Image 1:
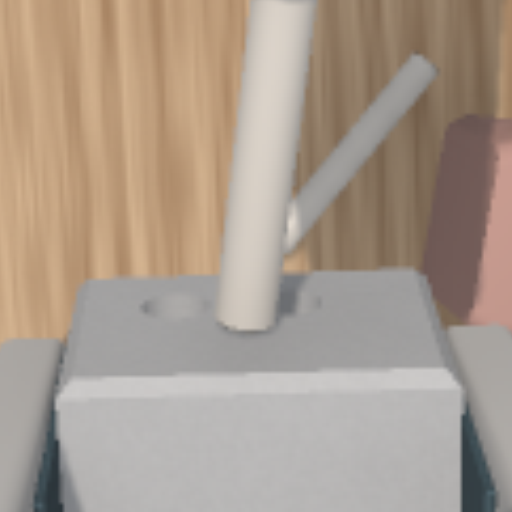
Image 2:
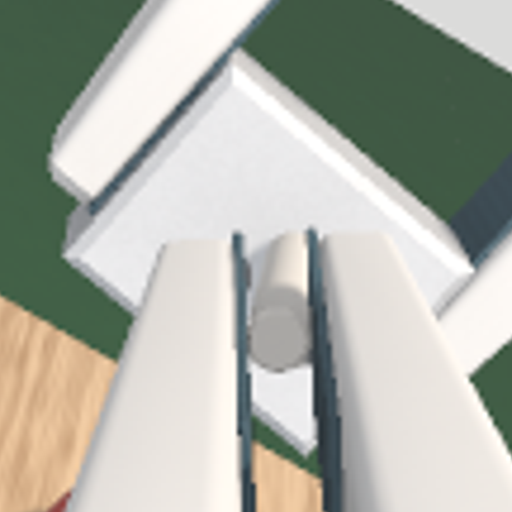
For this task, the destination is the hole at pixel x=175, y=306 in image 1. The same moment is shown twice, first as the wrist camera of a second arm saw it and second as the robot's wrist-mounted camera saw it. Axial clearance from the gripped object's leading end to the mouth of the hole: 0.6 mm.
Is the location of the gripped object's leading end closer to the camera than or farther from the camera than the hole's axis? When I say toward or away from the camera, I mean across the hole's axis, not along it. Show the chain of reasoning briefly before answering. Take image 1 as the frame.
Image 1: tip at (244, 323), hole at (175, 306)
Image 2: tip at (292, 257), hole at (296, 338)
Let g be the gap along the axis, d the offset away from image 1's camera, and s the offset to the right in image 1
s ≈ 5.9 mm
In image 1 it looks -1.7 mm out along the axis: 0.93 g + 0.36 d - 0.01 s = -1.7
In image 2 it looks 1.5 mm across the axis (right is positive): -0.8 d - 0.6 s = 1.5
Solving: g = 0.7 mm, d = -6.3 mm
Answer: Closer

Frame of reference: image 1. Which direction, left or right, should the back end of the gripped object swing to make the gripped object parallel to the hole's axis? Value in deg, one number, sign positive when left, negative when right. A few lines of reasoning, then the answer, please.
Tip at (244, 323)
20 mm back along its center line: (271, 98)
If it were straight, that would be at (237, 97)
The difference has a component of 34.2 px right
At about 12.18 px/mm, that's 34.2 / 12.18 = 2.8 mm
Its back end leans asin(2.8 / 20) = 8° that way, so its tip points left
Answer: 8

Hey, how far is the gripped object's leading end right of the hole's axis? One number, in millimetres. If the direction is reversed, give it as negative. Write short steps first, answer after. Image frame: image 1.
Tip at (244, 323), hole at (175, 306)
Gap along the axis ≈ 0.6 mm
Pushed straight in, it lands at (244, 330)
Its miss has a component of 67.5 px right
Scale that way ≈ 11.4 px/mm
Offset = 67.5 / 11.4 = 5.9 mm
Answer: 5.9
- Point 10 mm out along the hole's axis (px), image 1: (171, 199)
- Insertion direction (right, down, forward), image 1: [0.04, 0.95, 0.32]
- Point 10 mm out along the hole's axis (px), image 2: (303, 370)
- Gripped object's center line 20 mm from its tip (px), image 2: (285, 295)
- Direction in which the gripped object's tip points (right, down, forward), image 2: [0.09, -0.13, 0.99]
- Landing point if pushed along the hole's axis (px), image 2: (292, 255)

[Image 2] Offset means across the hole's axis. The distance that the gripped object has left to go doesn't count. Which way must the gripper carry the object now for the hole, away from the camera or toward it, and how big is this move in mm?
Away from the camera, 8.5 mm.

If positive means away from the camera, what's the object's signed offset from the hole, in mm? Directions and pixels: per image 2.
-8.5 mm
